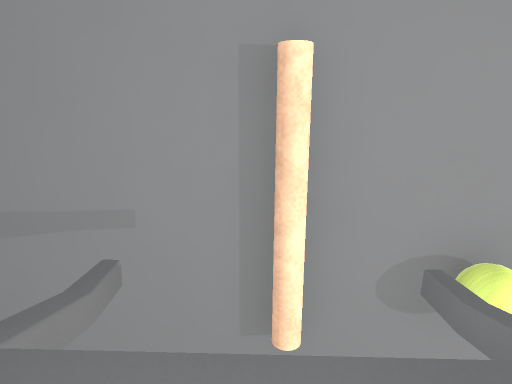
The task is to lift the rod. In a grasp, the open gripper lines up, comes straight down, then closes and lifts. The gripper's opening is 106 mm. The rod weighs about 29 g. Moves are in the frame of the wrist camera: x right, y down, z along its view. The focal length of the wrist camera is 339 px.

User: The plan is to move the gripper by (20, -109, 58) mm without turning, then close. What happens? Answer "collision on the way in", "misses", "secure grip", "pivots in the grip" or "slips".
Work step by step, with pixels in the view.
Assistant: Open fingertips: (203, 36) and (405, 46)
Their height above the table: 8 mm
Way in: clear.
The fingers overlap it by 10 mm from their tips.
Width at the pads: 17 mm
Once gripped, the pads press on it head-on.
Weight: about 29 g
Center of mass: (290, 207), 88 mm horizontally from the middle of where it's gripped
The pads can hold that.
Answer: secure grip
